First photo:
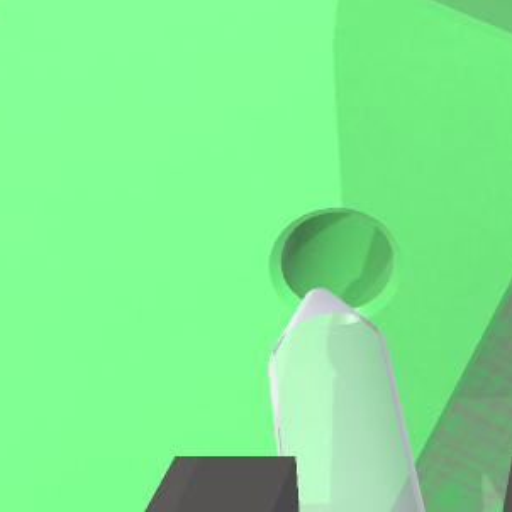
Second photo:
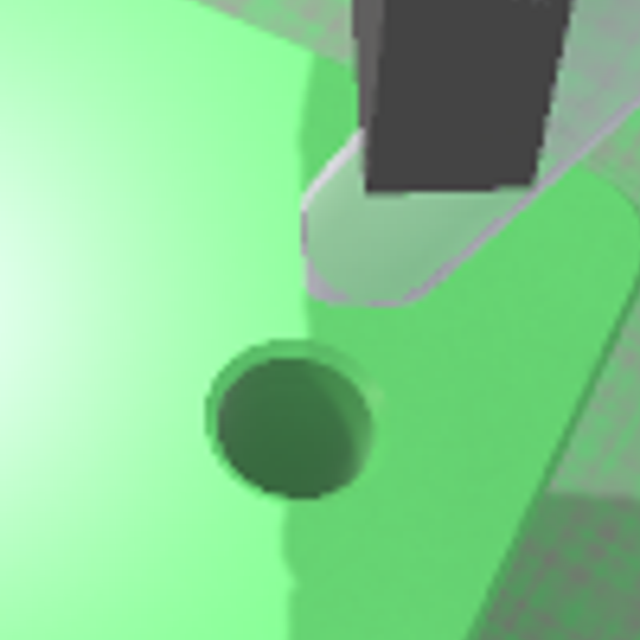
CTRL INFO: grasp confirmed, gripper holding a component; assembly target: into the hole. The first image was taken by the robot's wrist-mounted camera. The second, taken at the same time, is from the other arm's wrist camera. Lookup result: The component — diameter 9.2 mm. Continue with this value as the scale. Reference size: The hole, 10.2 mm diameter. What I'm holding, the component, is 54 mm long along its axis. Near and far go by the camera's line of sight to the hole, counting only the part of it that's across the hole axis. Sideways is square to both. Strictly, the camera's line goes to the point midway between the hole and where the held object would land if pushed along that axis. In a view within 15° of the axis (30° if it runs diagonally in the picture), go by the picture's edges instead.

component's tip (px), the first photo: (318, 299)
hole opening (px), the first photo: (336, 267)
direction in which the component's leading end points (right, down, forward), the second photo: [-0.16, 0.33, 0.93]
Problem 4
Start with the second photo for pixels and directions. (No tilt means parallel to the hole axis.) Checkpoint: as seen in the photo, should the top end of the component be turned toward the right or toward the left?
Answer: left
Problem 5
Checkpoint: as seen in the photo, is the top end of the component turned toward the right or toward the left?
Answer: right
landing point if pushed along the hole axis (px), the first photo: (333, 230)
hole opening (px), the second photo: (297, 421)
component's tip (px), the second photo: (323, 284)
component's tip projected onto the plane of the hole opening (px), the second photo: (295, 369)
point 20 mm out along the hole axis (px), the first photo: (308, 395)
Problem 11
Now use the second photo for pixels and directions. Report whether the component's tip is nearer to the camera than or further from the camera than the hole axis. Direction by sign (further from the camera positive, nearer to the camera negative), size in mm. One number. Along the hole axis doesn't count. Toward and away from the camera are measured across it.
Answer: +3.5
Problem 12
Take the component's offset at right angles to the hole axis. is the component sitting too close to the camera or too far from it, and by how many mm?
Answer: too far from the camera, 3.5 mm
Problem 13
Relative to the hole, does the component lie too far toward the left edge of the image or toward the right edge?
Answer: It lies too far toward the left edge.
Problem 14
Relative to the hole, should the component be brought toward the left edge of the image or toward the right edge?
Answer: It should be brought toward the right edge.
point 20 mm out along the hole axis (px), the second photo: (348, 274)
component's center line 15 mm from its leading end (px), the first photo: (338, 418)
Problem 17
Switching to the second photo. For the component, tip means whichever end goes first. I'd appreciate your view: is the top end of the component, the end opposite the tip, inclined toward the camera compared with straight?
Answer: Yes
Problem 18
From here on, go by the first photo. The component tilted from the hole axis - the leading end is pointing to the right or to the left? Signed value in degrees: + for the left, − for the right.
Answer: +13
